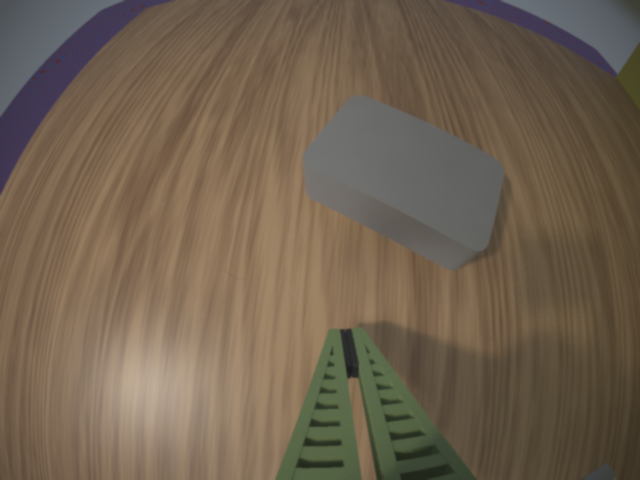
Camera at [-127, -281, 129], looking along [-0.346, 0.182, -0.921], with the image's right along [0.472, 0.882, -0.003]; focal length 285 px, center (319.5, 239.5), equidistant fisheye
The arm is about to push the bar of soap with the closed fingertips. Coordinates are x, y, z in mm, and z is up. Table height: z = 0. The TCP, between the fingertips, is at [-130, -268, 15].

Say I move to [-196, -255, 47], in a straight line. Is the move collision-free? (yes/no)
yes
